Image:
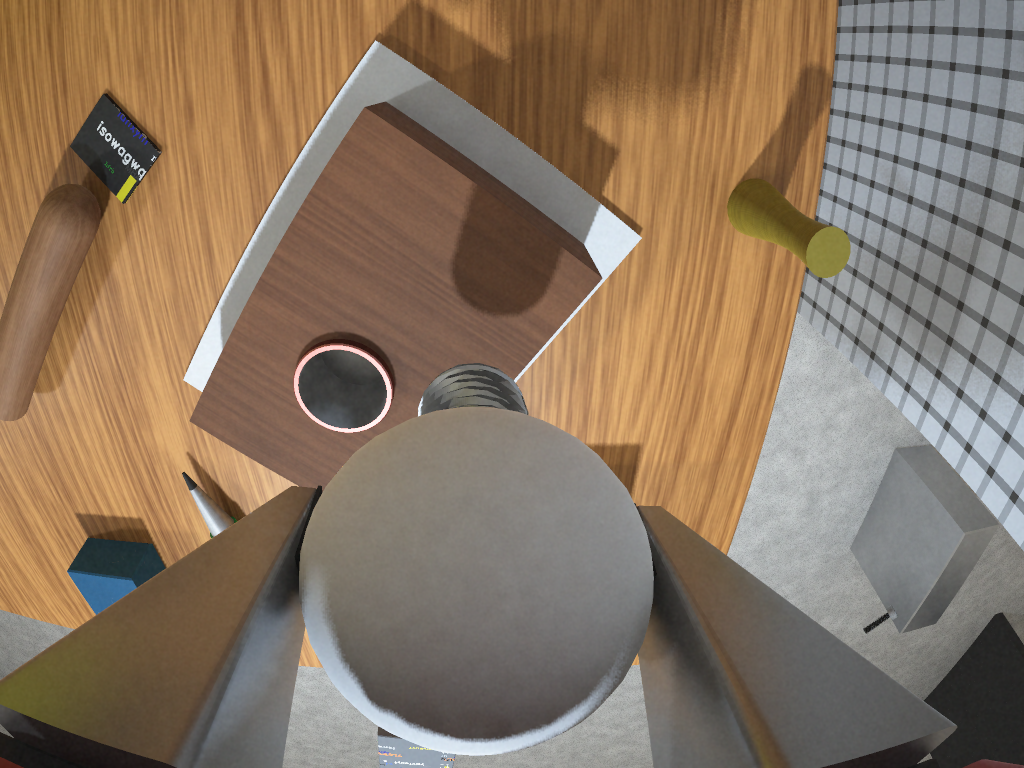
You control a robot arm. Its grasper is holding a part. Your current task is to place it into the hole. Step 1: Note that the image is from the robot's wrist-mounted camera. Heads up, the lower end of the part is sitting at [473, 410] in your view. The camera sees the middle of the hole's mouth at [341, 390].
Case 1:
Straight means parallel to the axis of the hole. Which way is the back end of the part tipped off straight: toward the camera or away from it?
The back end is tipped toward the camera.
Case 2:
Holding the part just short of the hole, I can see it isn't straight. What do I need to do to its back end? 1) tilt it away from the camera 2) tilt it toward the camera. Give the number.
1
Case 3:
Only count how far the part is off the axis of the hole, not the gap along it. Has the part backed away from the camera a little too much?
No
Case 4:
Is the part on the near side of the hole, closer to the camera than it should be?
Yes
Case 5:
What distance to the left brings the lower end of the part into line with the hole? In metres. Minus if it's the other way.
0.0345
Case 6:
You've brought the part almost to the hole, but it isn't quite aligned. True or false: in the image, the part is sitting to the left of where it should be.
False
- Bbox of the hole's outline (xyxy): [298, 349, 386, 428]
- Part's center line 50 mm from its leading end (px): [475, 548]
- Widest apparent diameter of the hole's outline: 91 px
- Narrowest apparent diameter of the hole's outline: 76 px
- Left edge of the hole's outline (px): [298, 380]
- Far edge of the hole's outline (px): [336, 427]
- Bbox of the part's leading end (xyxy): [423, 365, 522, 453]
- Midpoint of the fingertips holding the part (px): [476, 522]
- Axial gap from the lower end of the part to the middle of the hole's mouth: 0.0243 m
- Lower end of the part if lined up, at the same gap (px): [322, 440]
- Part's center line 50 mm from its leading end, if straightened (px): [469, 570]
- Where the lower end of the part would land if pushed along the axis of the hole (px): [474, 362]
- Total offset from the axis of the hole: 0.0393 m
